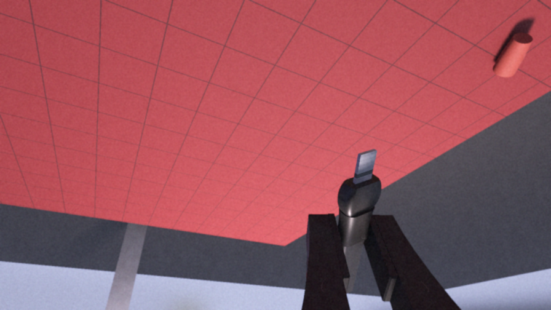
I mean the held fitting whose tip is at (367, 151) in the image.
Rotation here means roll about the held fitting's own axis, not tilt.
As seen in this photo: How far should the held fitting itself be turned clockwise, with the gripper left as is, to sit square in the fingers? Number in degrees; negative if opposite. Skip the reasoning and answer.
29
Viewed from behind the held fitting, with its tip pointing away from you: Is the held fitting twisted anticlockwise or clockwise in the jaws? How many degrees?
Clockwise, 29°
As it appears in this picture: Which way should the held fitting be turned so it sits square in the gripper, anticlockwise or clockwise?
Clockwise
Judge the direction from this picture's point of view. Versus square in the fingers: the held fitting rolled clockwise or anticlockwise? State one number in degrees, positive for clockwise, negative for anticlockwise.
-29
